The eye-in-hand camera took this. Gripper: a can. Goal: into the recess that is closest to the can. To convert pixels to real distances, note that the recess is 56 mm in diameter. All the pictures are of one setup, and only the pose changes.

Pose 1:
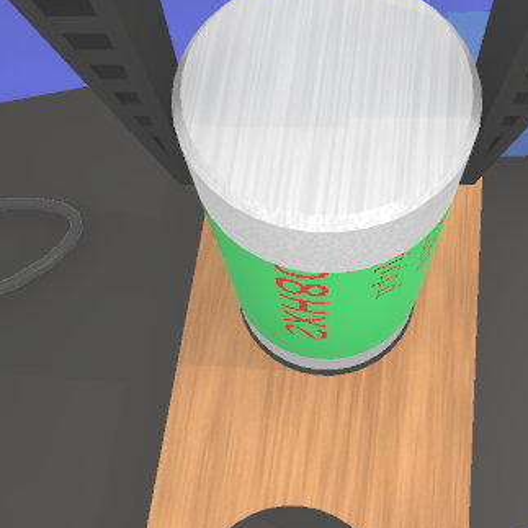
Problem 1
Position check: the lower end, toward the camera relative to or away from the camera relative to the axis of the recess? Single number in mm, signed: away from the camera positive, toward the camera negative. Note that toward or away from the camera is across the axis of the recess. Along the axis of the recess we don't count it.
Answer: 0
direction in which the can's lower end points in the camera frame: [0.00, 0.29, 0.96]

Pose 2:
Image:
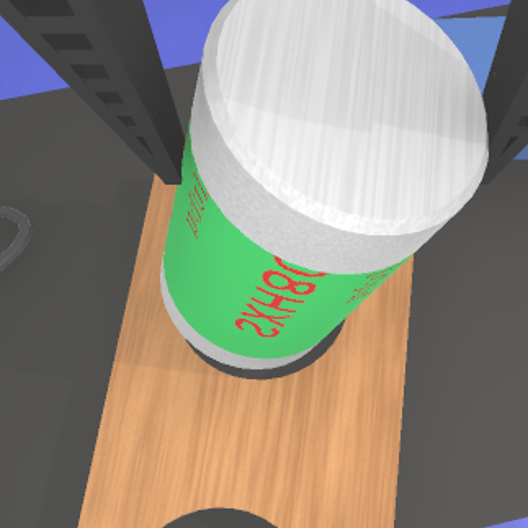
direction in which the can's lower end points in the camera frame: [-0.32, 0.29, 0.90]

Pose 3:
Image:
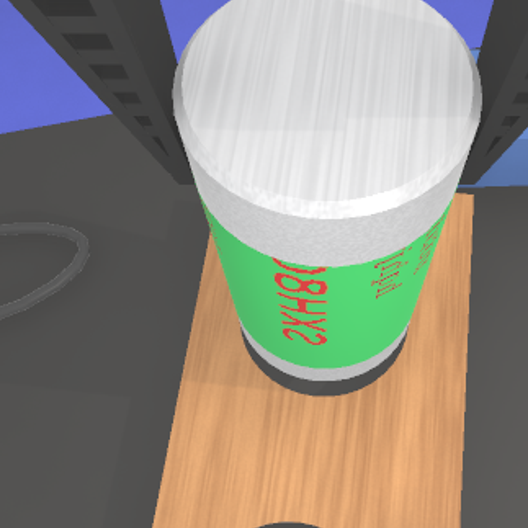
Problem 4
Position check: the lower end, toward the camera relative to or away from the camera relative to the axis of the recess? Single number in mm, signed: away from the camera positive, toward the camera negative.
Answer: 0
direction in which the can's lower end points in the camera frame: [-0.01, 0.35, 0.94]
